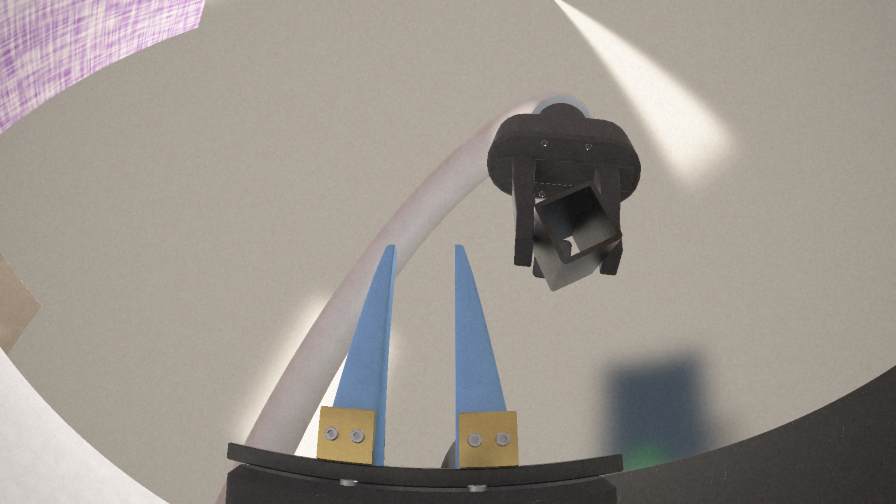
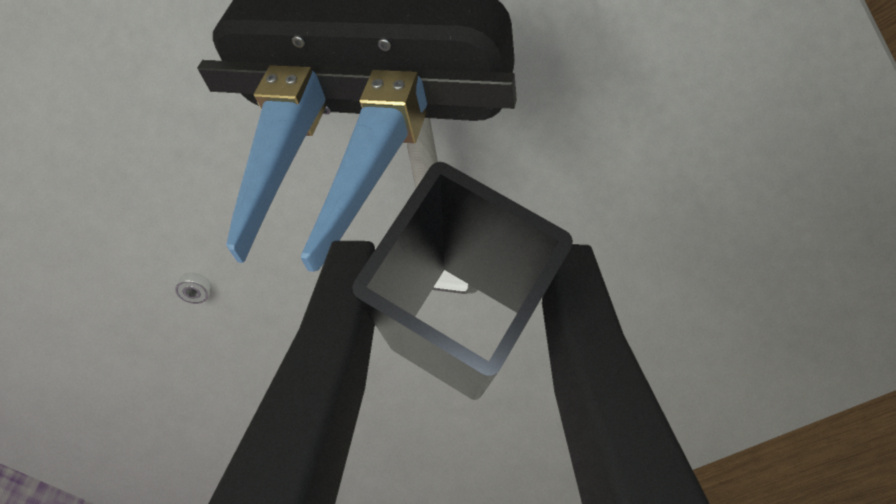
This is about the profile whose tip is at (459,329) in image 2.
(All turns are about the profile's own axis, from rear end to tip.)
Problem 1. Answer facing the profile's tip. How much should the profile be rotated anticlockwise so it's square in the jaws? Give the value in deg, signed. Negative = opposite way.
-30
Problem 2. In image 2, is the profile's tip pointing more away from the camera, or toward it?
Away
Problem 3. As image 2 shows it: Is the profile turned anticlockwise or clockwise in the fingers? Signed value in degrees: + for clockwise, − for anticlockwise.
30
